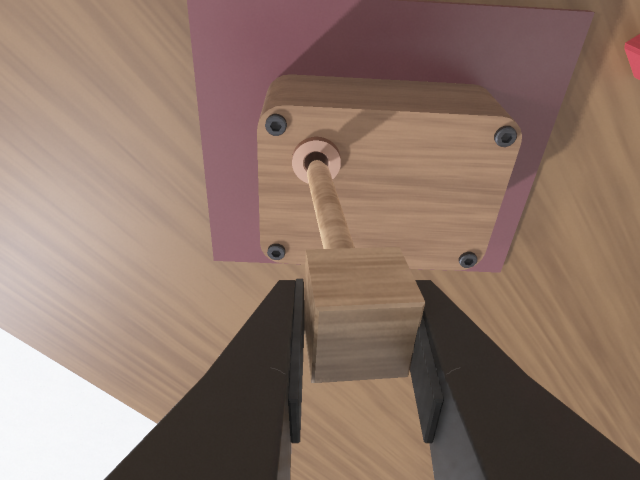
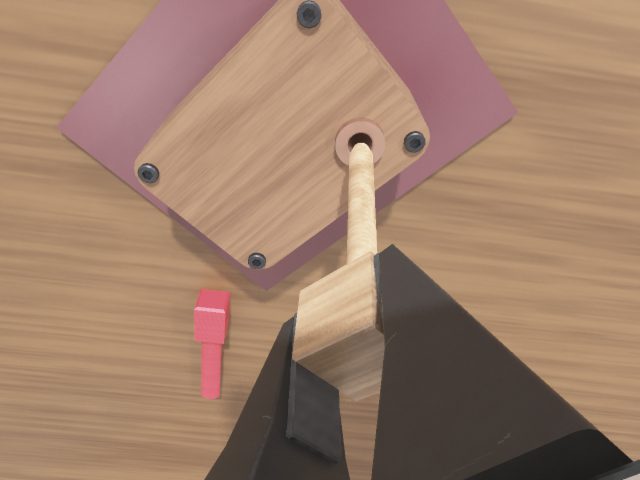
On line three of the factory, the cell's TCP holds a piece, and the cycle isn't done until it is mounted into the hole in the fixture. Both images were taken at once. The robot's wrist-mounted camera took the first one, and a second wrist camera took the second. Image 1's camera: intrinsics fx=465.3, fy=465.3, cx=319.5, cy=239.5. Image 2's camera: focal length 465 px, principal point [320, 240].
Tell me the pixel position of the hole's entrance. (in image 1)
[316, 163]

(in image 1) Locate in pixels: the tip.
[316, 167]

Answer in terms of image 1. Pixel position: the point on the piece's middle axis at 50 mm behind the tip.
[345, 273]

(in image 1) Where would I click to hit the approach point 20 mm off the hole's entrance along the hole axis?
[315, 198]

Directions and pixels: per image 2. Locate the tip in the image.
[360, 149]

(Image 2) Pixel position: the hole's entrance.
[360, 145]

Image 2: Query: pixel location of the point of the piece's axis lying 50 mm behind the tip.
[362, 281]

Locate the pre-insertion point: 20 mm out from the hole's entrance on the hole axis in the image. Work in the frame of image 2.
[365, 178]

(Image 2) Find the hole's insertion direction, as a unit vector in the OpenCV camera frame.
[0.00, -0.58, 0.81]

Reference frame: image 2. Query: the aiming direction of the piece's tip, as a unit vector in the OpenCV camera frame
[0.06, -0.67, 0.74]

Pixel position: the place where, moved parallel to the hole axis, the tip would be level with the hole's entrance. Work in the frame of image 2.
[360, 145]

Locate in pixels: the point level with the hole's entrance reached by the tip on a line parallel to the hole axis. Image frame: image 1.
[316, 163]

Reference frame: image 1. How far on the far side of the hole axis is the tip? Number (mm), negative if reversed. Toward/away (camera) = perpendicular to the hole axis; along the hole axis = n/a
0

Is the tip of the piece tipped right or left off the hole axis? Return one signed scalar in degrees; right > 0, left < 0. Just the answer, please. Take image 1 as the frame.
-7

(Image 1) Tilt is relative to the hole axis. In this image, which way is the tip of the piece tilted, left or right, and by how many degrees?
Left, 7 degrees

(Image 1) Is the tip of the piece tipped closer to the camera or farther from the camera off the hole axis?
Farther

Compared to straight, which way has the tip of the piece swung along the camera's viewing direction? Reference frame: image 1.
Away from the camera
